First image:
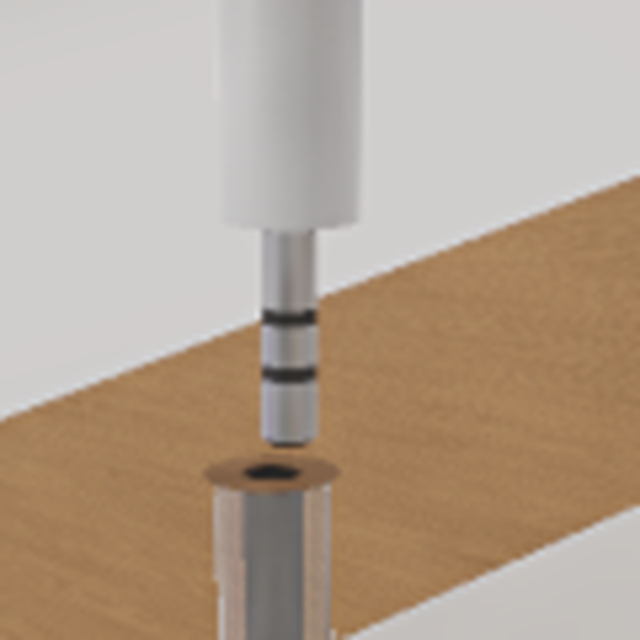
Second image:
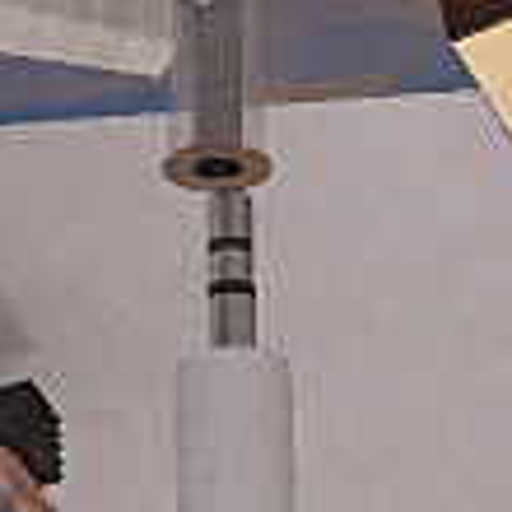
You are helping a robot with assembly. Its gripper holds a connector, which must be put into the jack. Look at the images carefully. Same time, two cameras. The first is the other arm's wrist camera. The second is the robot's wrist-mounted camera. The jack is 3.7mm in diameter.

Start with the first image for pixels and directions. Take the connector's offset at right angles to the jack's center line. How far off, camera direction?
1 mm too far from the camera.
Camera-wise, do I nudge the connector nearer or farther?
nearer
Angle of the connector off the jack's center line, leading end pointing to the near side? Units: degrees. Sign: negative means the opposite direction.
1
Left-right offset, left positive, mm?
-1 mm
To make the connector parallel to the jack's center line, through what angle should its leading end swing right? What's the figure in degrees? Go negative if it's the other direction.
1
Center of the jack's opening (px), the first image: (272, 473)
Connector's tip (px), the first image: (289, 443)
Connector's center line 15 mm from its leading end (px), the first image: (289, 203)
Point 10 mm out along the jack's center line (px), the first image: (269, 314)
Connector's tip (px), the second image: (229, 194)
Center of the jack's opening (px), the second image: (217, 168)
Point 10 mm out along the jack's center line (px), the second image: (217, 289)
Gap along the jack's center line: 2 mm
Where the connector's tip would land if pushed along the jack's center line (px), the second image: (229, 176)
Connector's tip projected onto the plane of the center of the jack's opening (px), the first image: (289, 467)
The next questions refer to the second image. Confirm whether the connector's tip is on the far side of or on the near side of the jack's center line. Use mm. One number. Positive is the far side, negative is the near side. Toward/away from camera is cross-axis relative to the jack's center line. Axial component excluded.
1
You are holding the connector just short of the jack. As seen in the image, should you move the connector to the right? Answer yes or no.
No
